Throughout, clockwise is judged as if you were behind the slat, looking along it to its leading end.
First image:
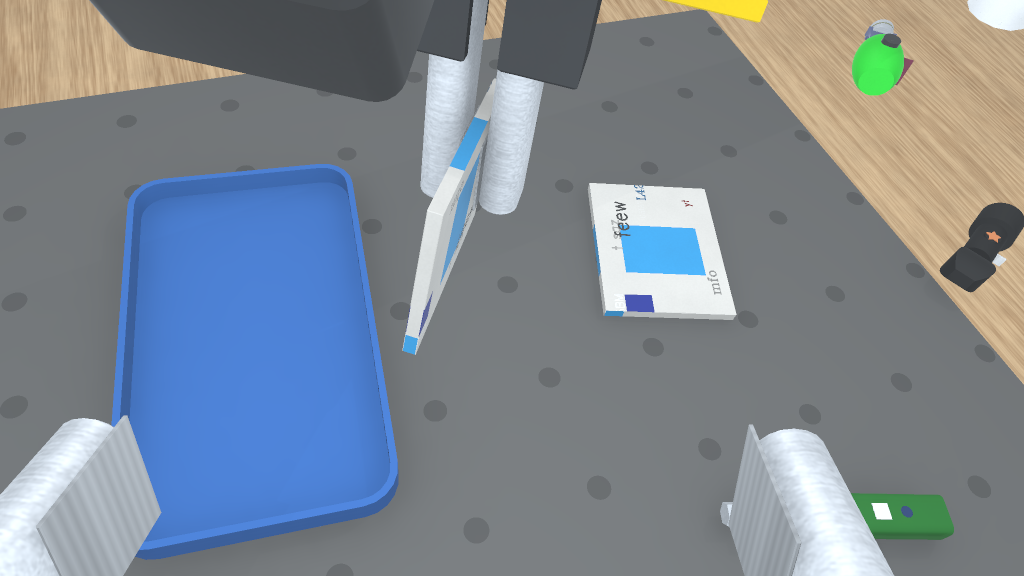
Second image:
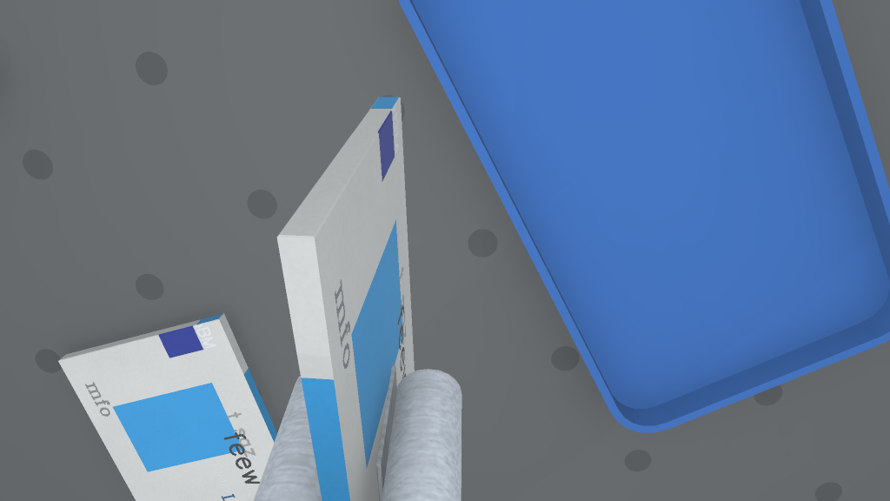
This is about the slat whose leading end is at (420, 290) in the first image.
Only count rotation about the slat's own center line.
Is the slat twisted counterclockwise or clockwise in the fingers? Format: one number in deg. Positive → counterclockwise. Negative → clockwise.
4

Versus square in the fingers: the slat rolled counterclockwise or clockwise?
Counterclockwise
